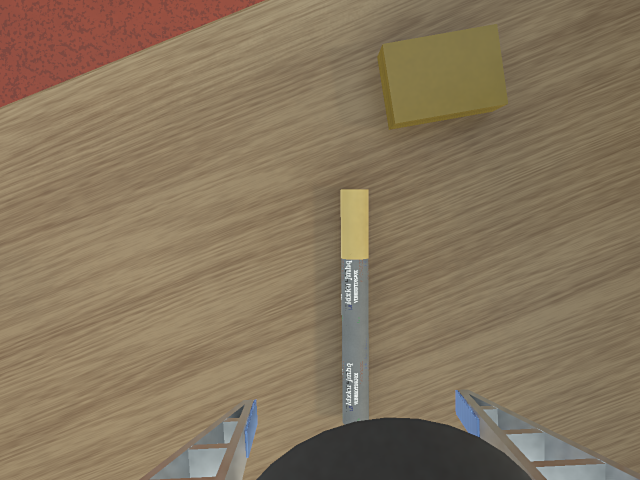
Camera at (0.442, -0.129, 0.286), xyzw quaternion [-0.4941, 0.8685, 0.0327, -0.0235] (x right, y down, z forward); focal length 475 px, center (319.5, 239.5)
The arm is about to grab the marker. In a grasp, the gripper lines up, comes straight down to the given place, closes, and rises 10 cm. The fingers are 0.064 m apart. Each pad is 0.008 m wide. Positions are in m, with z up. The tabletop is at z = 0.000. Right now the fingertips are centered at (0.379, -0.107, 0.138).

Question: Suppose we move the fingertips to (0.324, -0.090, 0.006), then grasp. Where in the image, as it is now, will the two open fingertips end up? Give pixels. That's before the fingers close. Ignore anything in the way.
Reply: (307, 405) and (412, 400)

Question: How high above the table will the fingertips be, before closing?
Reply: 0.006 m

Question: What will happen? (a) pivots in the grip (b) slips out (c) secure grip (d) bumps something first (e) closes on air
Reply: c

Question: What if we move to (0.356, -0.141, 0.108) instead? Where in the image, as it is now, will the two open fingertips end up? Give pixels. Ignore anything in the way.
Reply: (372, 382) and (537, 375)

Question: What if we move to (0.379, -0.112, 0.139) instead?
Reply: (270, 404) and (470, 394)

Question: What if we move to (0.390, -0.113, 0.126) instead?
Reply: (259, 360) and (444, 351)

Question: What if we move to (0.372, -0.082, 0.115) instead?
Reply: (217, 434) and (388, 426)
